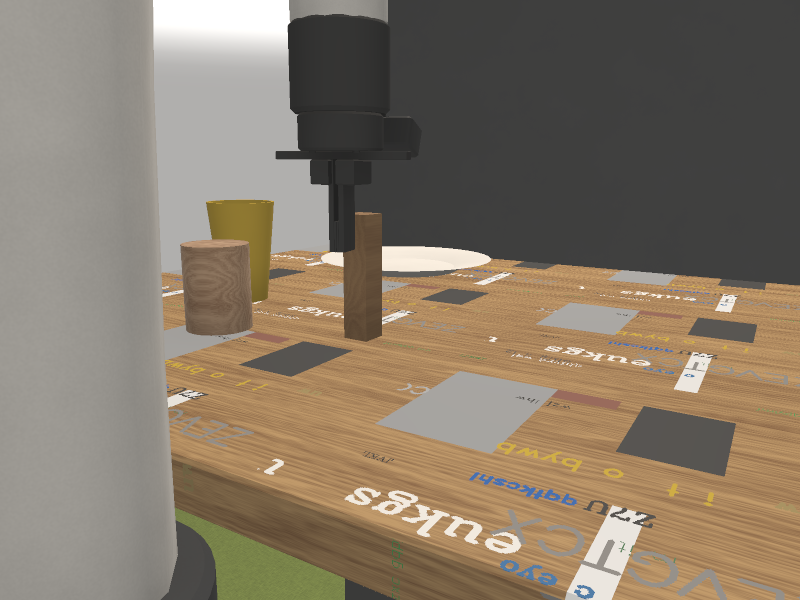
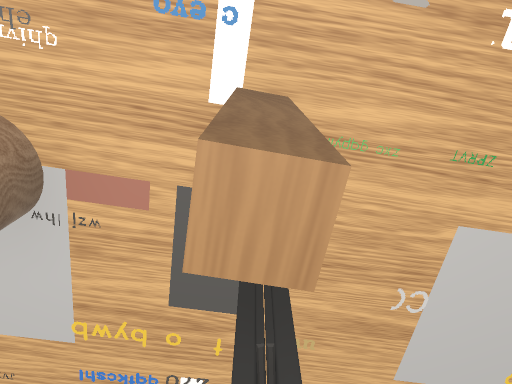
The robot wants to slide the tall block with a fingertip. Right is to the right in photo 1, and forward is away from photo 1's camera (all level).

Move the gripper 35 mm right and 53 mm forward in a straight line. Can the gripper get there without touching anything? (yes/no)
no
